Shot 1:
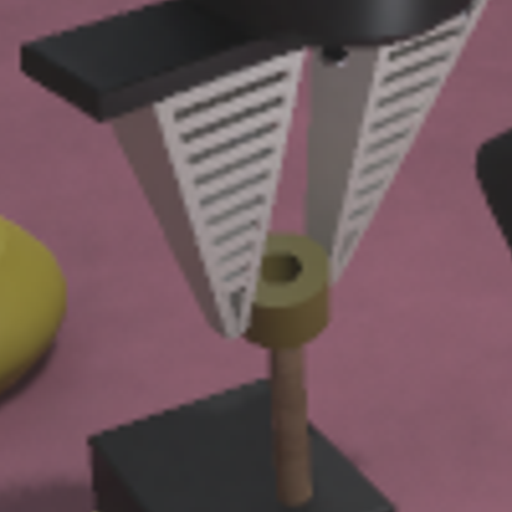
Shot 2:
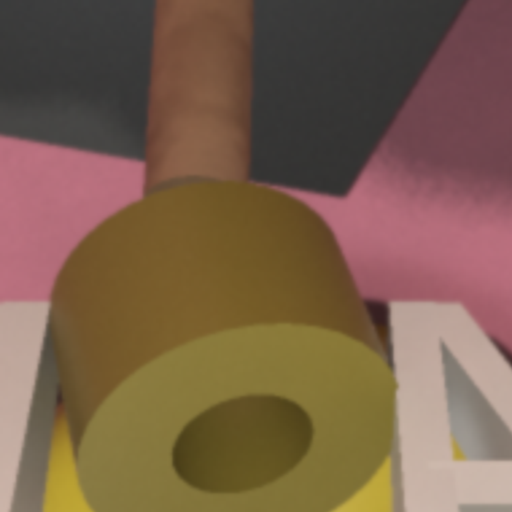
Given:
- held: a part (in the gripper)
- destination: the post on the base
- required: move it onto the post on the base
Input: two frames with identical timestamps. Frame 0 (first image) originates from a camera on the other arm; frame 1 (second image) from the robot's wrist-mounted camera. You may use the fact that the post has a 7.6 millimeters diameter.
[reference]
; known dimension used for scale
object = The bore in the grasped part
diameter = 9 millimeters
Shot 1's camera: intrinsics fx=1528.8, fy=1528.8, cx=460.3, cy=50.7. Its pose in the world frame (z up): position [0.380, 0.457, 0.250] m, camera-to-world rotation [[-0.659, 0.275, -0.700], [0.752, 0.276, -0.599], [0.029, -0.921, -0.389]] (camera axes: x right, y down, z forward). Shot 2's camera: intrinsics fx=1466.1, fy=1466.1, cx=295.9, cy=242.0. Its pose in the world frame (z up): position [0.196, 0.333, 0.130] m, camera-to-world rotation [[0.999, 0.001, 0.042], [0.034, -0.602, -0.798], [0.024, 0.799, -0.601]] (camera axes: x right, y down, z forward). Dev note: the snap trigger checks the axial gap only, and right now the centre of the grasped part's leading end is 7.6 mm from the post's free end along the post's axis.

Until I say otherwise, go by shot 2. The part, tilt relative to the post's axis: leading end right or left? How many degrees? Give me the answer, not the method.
left, 13°
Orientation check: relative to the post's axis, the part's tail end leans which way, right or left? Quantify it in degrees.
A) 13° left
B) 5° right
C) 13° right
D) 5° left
C
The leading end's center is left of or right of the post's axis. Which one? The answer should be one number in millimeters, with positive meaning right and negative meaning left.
0.5
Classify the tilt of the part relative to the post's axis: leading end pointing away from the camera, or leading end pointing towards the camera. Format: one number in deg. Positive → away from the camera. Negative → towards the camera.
17
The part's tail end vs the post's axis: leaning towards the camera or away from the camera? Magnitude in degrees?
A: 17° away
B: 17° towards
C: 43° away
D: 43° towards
B
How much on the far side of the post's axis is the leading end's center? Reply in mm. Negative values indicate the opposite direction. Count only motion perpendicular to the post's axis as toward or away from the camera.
-0.2
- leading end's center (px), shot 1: (282, 312)
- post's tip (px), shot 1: (285, 342)
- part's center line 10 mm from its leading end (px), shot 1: (280, 280)
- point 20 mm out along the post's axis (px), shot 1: (280, 258)
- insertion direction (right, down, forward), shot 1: [0.01, 0.95, 0.33]
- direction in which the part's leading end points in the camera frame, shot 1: [-0.03, 0.76, 0.64]
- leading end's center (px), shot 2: (198, 296)
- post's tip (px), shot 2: (195, 206)
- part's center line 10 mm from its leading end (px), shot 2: (230, 402)
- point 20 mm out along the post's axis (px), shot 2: (184, 464)
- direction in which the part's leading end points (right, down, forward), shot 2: [-0.25, -0.64, 0.72]
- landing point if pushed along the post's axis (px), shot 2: (202, 204)
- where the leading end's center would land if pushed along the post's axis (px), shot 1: (284, 344)
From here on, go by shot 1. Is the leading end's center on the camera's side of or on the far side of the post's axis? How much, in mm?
camera's side, 0.5 mm
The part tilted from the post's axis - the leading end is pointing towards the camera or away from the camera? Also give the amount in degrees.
away, 21°
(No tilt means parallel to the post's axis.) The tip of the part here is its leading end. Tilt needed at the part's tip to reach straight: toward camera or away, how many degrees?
Toward, 21°
